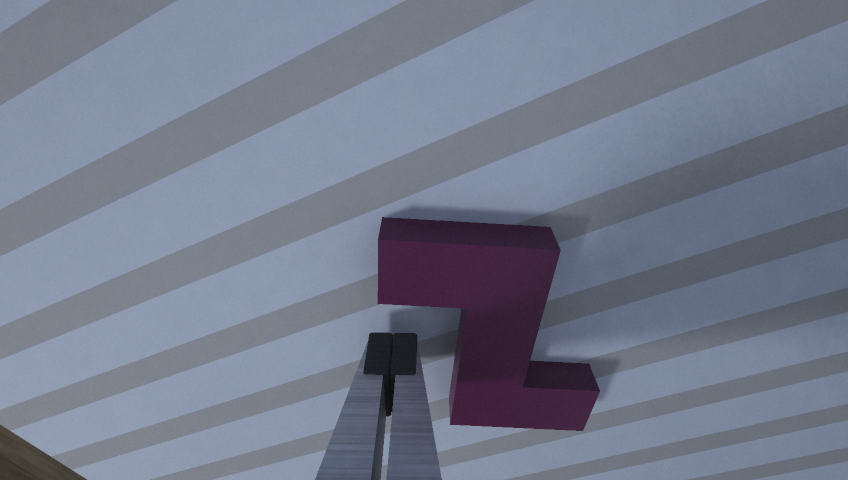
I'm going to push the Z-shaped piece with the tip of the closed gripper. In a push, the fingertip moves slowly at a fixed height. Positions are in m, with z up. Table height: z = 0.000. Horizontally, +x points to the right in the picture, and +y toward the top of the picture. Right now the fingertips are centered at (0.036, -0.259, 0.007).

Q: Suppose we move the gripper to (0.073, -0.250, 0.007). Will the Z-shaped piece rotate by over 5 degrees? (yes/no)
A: no
